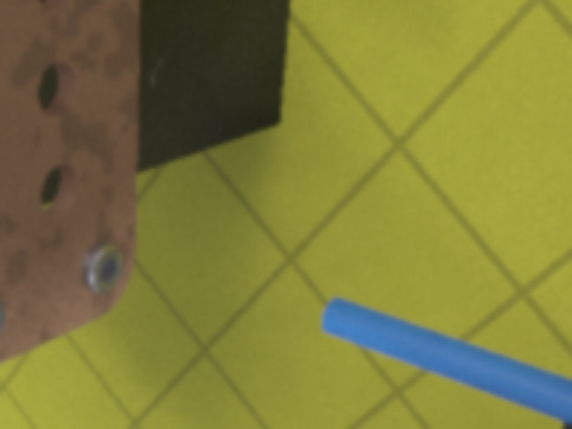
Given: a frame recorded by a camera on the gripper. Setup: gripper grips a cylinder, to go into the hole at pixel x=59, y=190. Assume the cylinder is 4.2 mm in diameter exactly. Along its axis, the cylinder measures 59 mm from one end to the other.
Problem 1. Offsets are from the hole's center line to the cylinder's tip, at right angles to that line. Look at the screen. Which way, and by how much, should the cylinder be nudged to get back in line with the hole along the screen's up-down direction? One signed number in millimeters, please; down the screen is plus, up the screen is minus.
-3.0 mm

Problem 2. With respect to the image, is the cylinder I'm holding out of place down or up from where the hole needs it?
down

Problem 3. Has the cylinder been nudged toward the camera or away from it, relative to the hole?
Away from it
